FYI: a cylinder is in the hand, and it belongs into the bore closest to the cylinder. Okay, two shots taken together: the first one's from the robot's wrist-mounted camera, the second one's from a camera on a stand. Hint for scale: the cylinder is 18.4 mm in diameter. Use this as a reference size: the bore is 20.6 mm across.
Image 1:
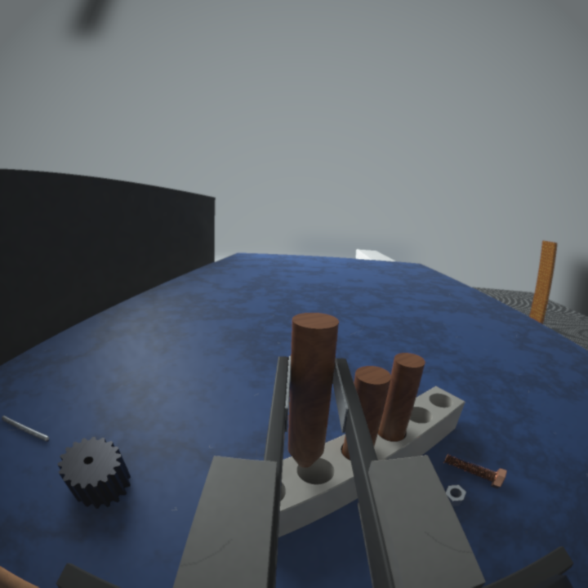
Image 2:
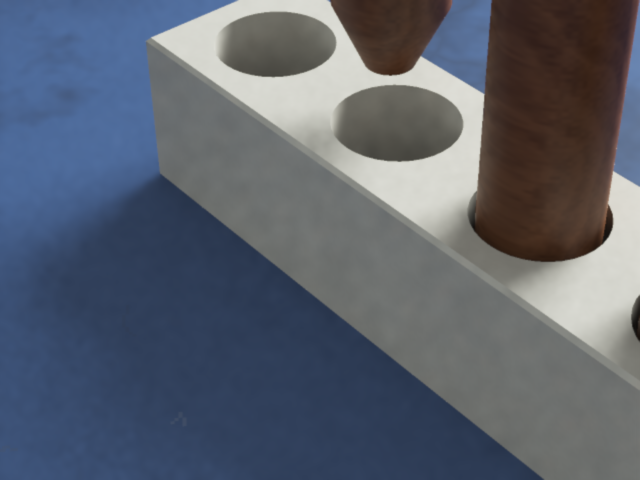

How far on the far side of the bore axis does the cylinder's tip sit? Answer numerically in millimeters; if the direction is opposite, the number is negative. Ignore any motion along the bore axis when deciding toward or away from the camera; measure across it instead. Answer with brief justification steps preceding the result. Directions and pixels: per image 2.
Image 2: tip at (389,61), bore at (396,121)
Image 1: tip at (304,462), bore at (315,470)
Let g be the gap along the axis, d the offset away from image 2's camera, and s the offset to the right in image 2
s ≈ -1.4 mm
In image 2 it looks 9.3 mm out along the axis: 0.82 g + 0.58 d = 9.3
In image 1 it looks -6.2 mm across the axis (right is positive): -1.0 d + 0.08 s = -6.2
Solving: g = 7.0 mm, d = 6.1 mm
Final answer: +6.1
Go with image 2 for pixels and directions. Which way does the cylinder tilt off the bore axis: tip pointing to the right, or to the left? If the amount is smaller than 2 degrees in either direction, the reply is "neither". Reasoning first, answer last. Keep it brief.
Tip at (389,61)
10 mm back along its center line: (390,4)
If it were straight, that would be at (390,4)
The difference has a component of 0.0 px to the right
At about 6.66 px/mm, that's 0.0 / 6.66 = 0.0 mm
Its rear end leans asin(0.0 / 10) = 0° that way
Final answer: neither
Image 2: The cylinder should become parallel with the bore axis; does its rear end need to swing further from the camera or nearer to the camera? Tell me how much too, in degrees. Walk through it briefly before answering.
If it were straight, the cylinder would be seen about 57° from end-on
It's seen about 57° from end-on
Its rear end leans 57 - 57 = 0°
Final answer: 0 degrees
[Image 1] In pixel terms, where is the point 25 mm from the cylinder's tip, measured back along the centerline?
(307,428)
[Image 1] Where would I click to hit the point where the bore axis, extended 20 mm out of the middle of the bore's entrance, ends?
(318,446)
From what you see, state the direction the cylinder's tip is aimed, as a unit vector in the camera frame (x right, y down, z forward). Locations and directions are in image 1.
[-0.04, 0.97, 0.25]
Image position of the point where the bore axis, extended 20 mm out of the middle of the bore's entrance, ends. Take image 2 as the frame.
(400,9)
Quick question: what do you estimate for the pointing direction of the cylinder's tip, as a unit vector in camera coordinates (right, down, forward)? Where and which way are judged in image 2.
[0.01, 0.77, 0.64]
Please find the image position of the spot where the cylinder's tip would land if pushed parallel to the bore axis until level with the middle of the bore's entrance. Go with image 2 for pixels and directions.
(388,99)
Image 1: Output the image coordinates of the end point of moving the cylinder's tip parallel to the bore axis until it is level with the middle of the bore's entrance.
(304,470)
